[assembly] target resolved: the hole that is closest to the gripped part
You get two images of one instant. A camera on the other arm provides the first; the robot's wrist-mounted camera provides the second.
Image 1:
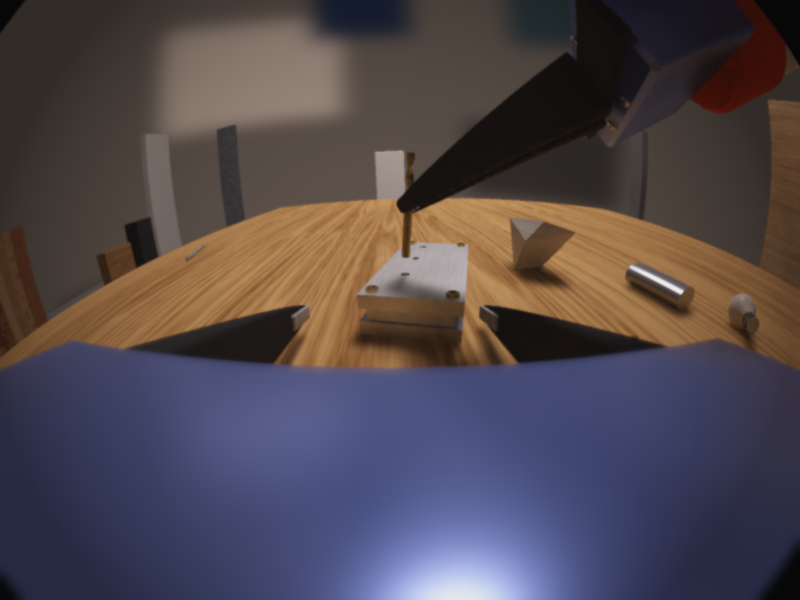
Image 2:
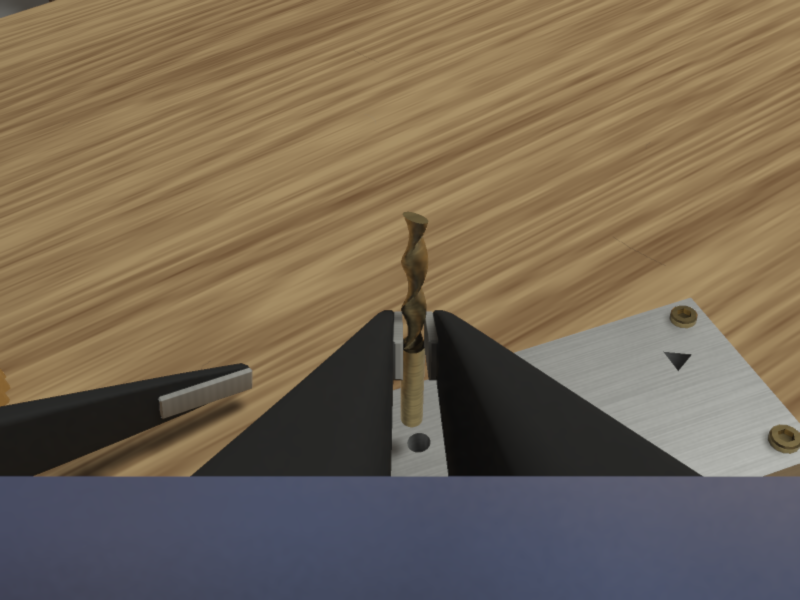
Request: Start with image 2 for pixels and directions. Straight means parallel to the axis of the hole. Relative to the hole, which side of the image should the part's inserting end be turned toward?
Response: Right
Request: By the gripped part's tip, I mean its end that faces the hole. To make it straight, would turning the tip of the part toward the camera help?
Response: Yes
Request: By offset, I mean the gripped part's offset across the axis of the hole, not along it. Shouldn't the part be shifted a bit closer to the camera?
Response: No
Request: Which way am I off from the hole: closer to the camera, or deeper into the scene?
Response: Closer to the camera.
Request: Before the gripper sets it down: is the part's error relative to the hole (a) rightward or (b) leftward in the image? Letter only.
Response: b
